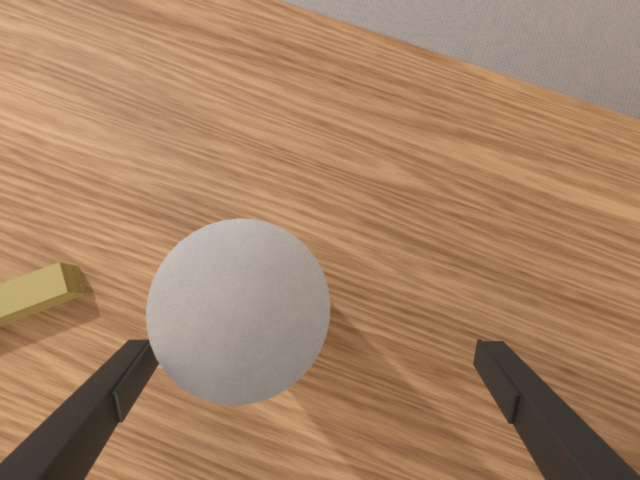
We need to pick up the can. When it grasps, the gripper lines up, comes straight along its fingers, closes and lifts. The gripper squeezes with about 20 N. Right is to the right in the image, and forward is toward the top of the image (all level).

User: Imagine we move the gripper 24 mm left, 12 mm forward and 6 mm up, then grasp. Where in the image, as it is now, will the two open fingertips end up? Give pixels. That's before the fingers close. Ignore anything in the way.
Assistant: (68, 308) and (397, 310)

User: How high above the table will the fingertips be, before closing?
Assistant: 132 mm

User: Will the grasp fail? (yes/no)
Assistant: no

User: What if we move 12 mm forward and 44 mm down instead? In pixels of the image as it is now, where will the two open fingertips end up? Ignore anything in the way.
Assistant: (203, 310) and (430, 311)
